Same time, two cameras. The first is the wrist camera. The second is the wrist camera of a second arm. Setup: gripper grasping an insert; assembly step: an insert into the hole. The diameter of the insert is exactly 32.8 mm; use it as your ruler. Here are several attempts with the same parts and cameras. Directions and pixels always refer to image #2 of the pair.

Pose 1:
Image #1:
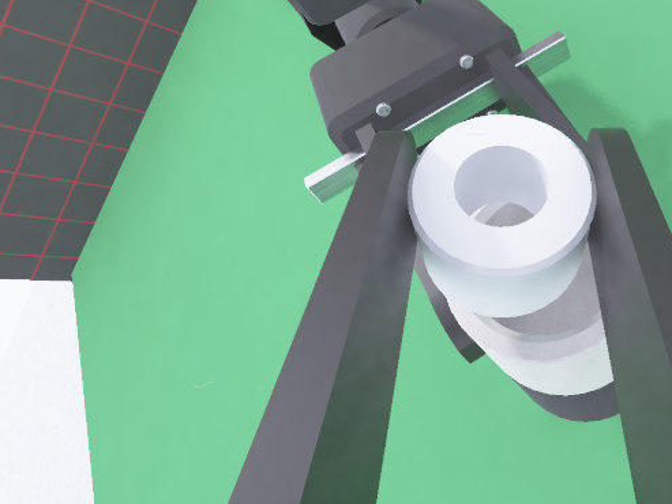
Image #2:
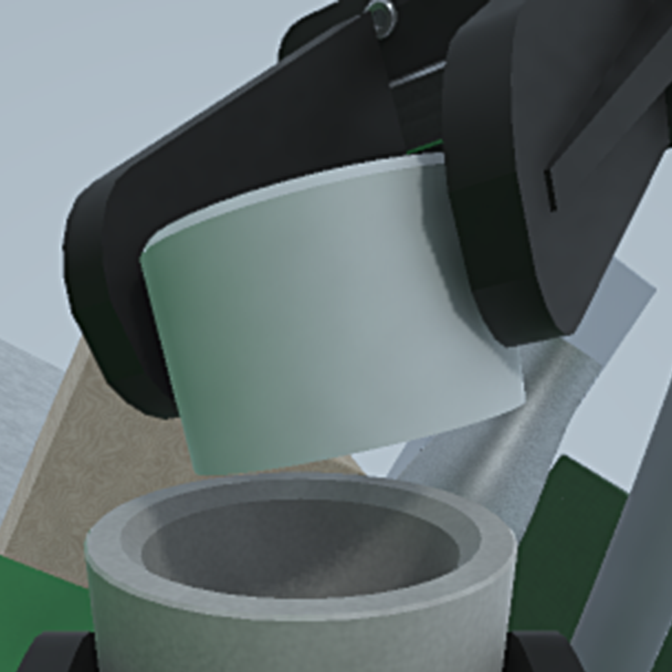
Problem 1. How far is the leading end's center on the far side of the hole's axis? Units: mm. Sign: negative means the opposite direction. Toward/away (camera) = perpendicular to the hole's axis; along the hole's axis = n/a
-2
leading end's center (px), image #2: (355, 434)
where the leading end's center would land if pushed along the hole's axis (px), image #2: (352, 534)

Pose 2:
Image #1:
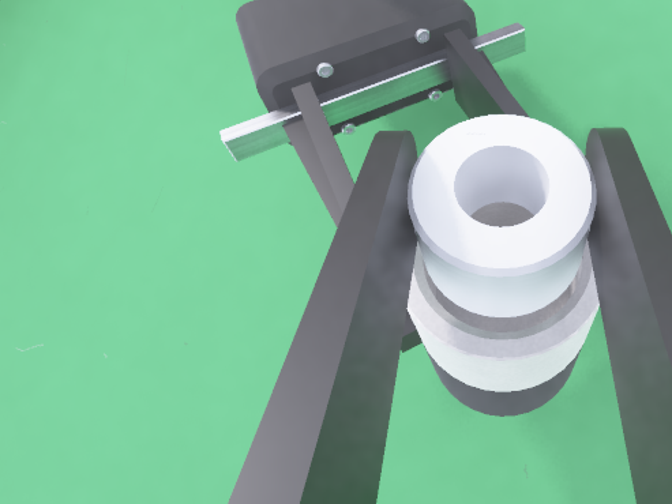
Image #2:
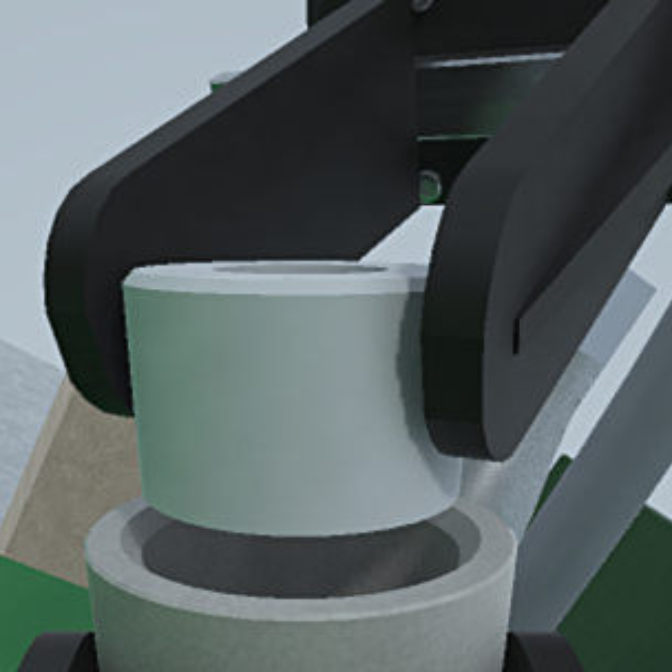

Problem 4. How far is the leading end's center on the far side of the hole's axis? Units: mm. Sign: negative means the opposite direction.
0
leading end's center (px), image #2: (300, 483)
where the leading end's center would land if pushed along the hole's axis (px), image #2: (300, 527)
